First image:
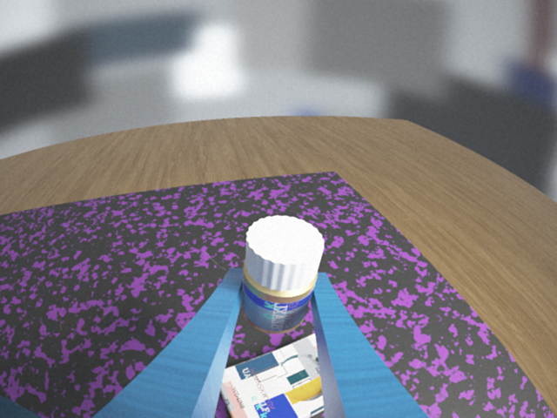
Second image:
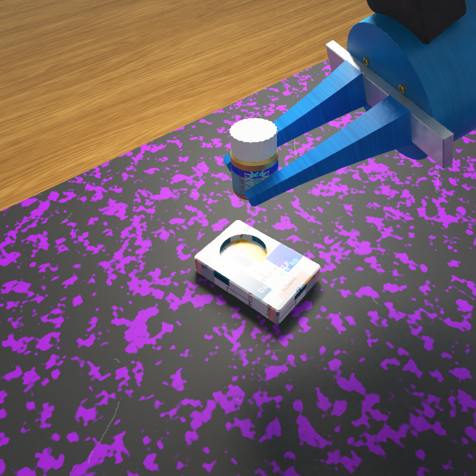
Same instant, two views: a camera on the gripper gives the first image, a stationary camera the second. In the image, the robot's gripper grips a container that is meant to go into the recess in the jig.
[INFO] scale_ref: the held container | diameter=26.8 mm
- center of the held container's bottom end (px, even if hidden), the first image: (273, 309)
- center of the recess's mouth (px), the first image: (304, 376)
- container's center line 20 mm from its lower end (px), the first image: (278, 278)
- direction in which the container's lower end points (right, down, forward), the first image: [-0.11, 0.84, 0.52]
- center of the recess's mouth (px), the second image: (243, 251)
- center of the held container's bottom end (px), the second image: (255, 189)
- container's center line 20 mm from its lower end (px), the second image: (254, 161)
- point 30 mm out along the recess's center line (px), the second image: (242, 222)
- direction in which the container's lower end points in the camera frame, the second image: [0.05, 0.73, 0.68]
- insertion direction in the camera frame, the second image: [0.02, 0.68, 0.73]
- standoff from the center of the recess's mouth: 77.1 mm
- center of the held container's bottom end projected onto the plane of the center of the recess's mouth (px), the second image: (254, 271)
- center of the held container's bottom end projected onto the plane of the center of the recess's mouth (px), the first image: (270, 376)
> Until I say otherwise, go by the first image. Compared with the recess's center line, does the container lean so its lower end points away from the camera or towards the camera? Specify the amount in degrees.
0.8 deg towards
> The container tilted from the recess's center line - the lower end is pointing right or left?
left
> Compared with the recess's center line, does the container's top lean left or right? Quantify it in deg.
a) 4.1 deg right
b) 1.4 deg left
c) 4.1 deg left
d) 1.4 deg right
a
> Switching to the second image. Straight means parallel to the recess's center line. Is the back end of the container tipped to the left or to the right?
left
